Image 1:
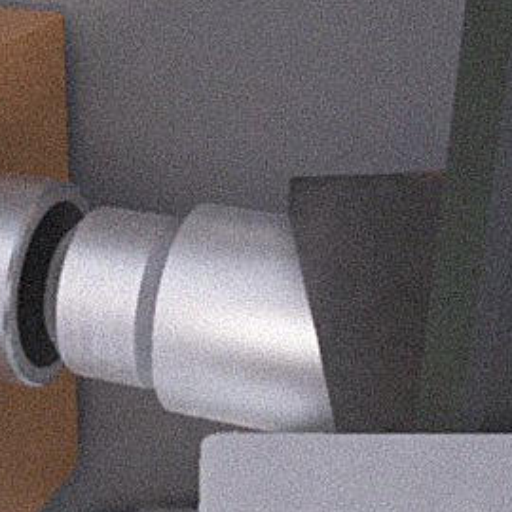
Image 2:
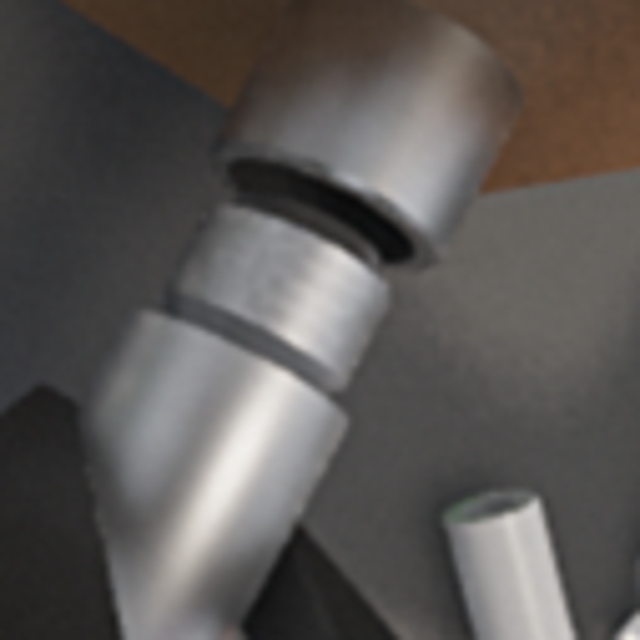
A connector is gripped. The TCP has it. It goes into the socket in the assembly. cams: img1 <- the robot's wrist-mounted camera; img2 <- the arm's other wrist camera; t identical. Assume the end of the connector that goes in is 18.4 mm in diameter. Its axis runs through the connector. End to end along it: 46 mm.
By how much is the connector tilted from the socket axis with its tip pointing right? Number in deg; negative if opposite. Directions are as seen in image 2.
0
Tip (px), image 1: [70, 287]
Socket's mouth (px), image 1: [55, 284]
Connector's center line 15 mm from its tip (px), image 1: [200, 309]
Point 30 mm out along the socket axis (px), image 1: [322, 330]
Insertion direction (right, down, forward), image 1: [-0.93, -0.17, 0.33]
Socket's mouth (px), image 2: [319, 211]
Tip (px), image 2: [310, 230]
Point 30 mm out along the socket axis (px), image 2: [162, 508]
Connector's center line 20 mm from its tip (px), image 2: [204, 428]
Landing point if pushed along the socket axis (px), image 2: [320, 211]
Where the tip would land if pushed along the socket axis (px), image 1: [55, 284]

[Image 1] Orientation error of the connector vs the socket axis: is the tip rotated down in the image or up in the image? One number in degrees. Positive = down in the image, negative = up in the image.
0

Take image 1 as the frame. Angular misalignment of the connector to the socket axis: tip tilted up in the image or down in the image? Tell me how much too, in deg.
0°
